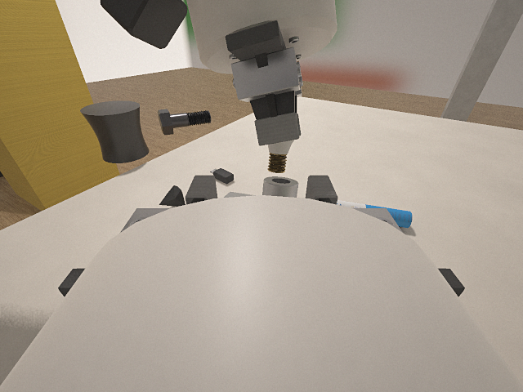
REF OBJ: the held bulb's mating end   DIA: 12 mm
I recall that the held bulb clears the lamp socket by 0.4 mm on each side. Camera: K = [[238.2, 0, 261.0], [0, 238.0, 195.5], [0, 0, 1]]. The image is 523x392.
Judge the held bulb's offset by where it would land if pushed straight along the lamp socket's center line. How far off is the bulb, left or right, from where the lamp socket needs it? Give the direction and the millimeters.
3.8 mm left
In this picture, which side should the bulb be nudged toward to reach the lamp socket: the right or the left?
It should be nudged toward the right.
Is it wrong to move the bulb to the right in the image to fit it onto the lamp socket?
No
